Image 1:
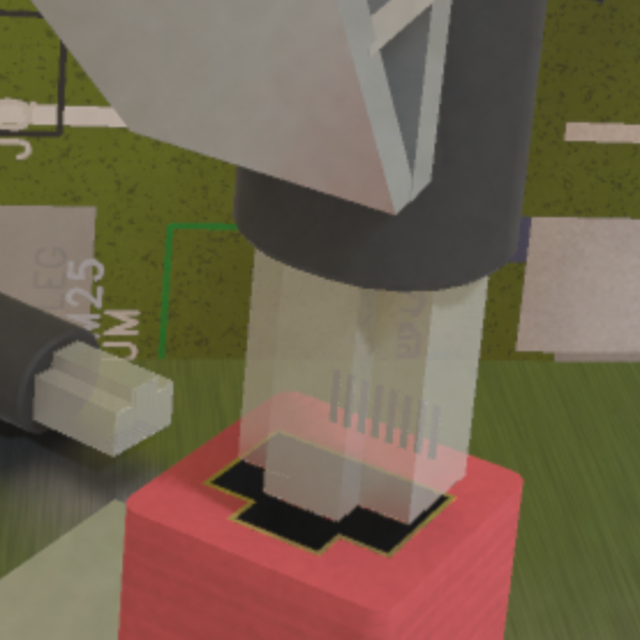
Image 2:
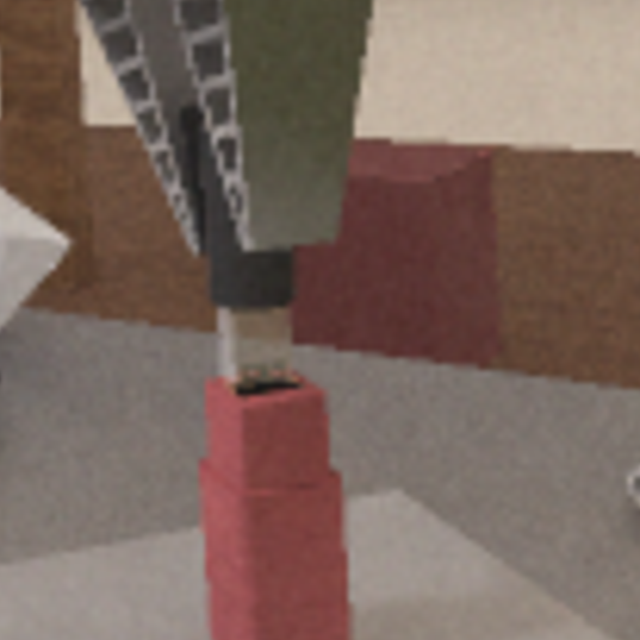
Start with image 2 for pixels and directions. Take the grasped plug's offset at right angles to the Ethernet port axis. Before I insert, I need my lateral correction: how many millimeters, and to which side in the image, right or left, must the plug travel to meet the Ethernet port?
1.3 mm, right
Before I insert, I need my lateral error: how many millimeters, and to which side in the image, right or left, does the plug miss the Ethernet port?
1.3 mm, left
